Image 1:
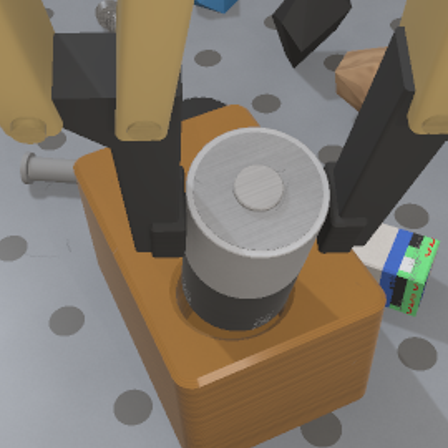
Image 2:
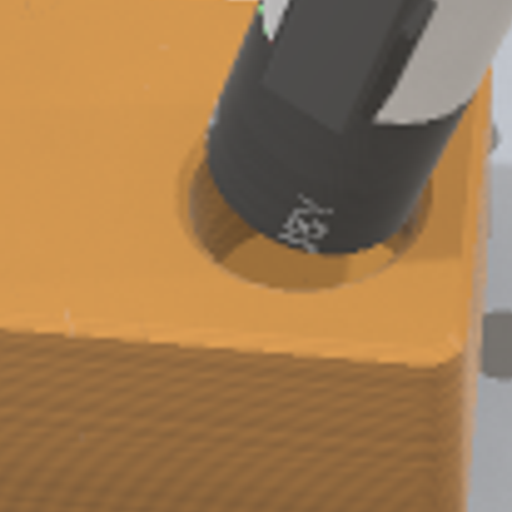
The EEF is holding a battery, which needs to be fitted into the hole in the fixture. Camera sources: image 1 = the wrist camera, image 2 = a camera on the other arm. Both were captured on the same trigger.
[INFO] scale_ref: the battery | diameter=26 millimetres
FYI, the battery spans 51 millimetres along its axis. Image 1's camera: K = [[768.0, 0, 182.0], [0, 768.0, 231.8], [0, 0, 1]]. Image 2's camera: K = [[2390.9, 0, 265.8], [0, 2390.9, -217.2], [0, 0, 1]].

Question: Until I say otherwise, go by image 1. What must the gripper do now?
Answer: Swing the battery's top 5.2° left and 17.6° away from the camera, pivoting on its bottom. Move the battery 1 mm left. Then guide it straight in.
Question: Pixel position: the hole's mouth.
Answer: [231, 286]
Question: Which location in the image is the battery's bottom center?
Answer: [235, 278]
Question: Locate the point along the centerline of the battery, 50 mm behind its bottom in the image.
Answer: [258, 189]
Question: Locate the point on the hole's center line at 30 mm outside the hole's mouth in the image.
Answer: [228, 205]
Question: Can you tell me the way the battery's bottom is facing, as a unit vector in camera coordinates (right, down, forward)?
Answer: [-0.02, 0.38, 0.93]
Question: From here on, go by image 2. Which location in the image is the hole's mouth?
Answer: [303, 189]
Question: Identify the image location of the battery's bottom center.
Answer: [311, 163]
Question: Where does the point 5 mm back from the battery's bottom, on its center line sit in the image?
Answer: [323, 138]
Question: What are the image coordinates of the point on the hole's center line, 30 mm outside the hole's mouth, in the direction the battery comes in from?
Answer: [295, 10]
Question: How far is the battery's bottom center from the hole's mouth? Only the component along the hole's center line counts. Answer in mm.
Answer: 4 mm
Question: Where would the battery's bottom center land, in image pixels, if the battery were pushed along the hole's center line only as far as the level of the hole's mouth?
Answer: [312, 185]
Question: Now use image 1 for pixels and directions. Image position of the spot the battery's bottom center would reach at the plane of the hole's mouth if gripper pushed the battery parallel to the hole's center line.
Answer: [236, 288]
